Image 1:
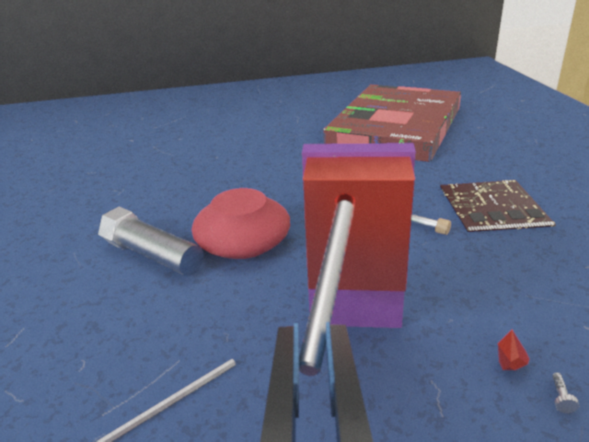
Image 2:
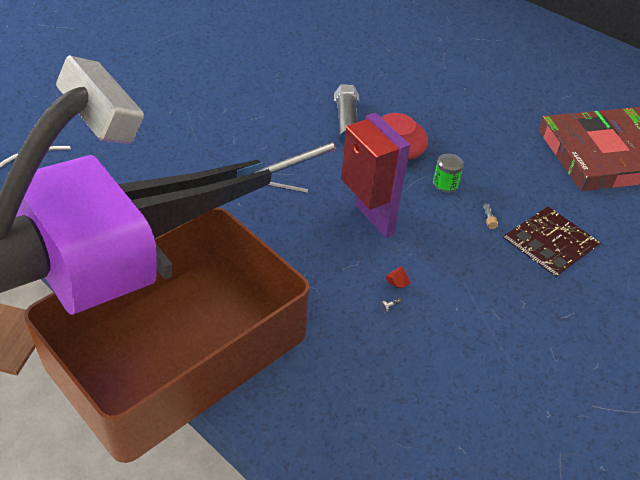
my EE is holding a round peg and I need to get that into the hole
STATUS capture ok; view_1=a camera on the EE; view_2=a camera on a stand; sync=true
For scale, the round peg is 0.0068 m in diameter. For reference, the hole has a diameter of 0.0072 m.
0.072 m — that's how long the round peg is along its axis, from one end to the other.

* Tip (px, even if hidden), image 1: (345, 207)
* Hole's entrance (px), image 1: (345, 202)
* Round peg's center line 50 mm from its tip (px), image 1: (322, 308)
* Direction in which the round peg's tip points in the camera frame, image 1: [0.21, -0.65, 0.73]
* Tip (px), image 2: (334, 145)
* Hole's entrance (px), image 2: (356, 148)
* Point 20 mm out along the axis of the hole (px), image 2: (336, 155)
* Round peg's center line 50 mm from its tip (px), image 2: (278, 166)
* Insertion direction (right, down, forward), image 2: [0.85, -0.34, 0.40]
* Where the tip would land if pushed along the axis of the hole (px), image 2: (357, 137)
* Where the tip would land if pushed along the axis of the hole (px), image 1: (346, 178)
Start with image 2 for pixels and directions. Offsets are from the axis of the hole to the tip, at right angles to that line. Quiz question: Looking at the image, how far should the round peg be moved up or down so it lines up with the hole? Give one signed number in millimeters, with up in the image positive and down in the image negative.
-7.8 mm
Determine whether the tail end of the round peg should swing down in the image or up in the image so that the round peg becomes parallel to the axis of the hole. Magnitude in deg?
Up, 1°
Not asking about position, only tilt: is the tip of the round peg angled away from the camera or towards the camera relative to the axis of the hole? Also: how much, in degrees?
Towards, 12°
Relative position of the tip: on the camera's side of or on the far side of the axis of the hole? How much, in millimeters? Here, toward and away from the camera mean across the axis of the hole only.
Camera's side, 8.2 mm
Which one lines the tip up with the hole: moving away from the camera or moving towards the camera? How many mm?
Away, 8.2 mm
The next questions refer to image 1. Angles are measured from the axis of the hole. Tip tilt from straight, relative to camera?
9° toward the camera.
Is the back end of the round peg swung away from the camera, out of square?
Yes
